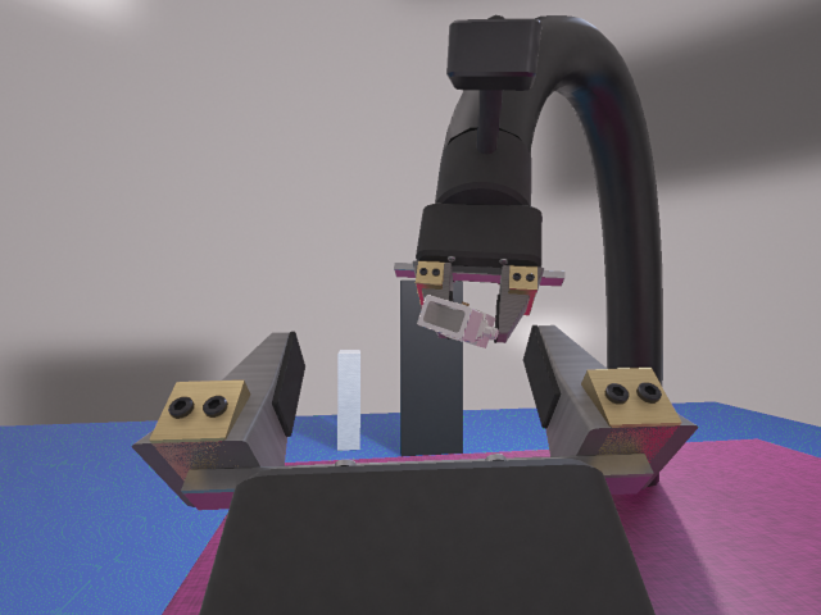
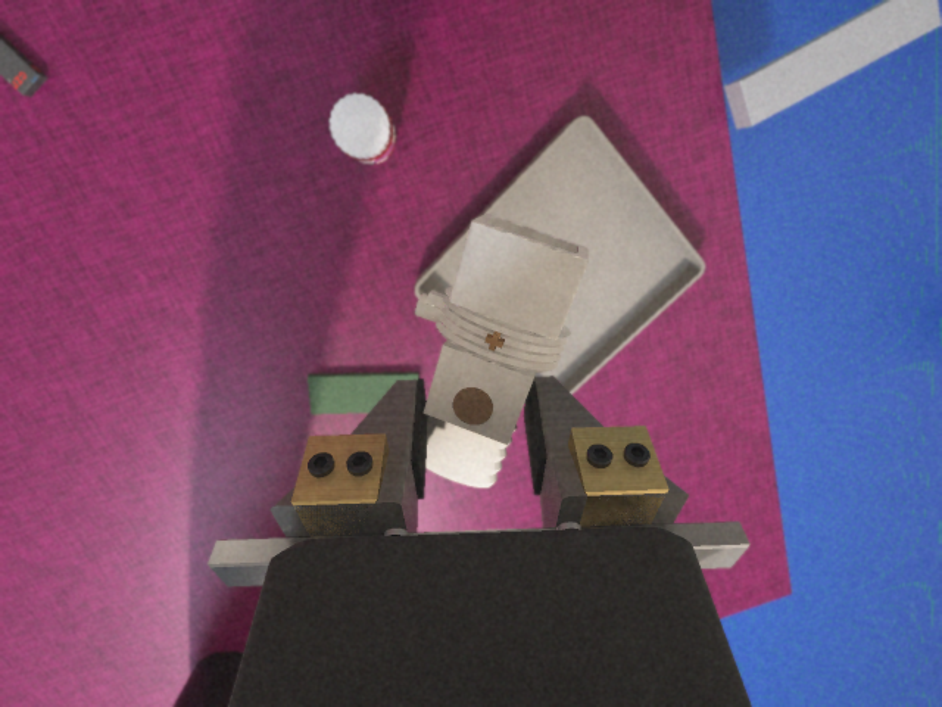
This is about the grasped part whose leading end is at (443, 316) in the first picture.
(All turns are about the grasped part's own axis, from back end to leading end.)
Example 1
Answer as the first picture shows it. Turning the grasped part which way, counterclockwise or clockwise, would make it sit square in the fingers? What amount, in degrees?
counterclockwise, 15 degrees

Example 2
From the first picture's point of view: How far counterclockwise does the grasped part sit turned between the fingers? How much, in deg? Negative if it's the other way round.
-15
